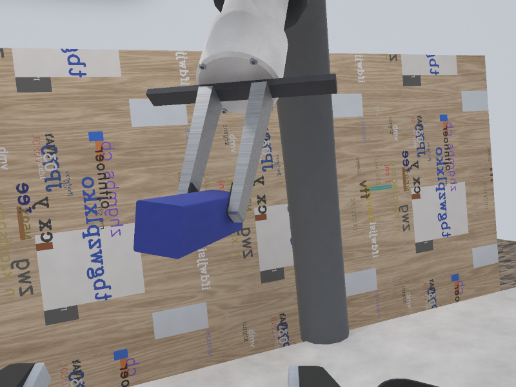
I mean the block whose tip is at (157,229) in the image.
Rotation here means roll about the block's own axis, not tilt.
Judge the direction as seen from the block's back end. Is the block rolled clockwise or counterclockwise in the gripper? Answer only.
counterclockwise

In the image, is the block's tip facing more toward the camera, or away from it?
toward
